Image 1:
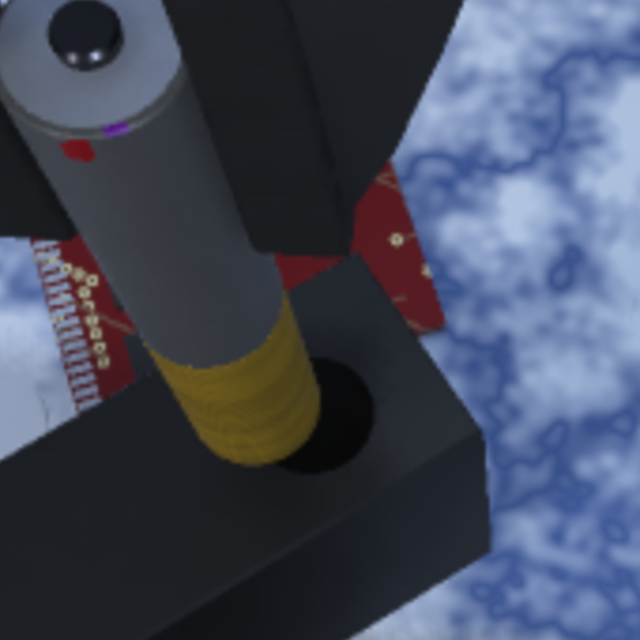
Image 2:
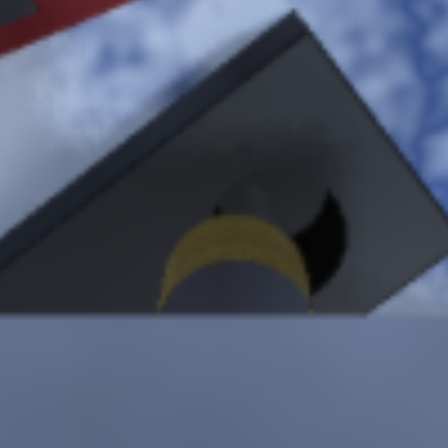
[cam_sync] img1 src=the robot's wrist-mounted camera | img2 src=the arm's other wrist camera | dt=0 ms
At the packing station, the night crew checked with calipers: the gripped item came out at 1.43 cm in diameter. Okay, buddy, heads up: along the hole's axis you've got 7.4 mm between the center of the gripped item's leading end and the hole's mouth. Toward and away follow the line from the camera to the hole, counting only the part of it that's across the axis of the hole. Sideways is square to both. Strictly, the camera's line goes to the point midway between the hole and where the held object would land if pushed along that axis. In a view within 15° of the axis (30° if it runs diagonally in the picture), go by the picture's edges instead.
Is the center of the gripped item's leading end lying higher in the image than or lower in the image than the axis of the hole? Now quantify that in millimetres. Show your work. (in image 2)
Tip at (235, 282), hole at (278, 237)
Gap along the axis ≈ 7.4 mm
Pushed straight in, it lands at (235, 265)
Its miss has a component of 28.4 px toward the bottom of the picture
Scale that way ≈ 9.16 px/mm
Offset = 28.4 / 9.16 = 3.1 mm
Answer: 3.1 mm lower
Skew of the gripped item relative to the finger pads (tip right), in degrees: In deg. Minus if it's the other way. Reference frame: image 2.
0
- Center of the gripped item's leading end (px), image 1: (256, 405)
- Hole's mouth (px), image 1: (311, 414)
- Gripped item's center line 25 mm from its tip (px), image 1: (193, 267)
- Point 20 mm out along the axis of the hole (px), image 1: (276, 318)
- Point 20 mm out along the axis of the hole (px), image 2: (284, 282)
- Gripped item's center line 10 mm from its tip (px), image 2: (235, 308)
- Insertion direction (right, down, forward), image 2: [-0.01, -0.26, 0.97]
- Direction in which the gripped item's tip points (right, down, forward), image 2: [-0.01, -0.26, 0.97]
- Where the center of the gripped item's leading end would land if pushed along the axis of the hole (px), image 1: (270, 436)
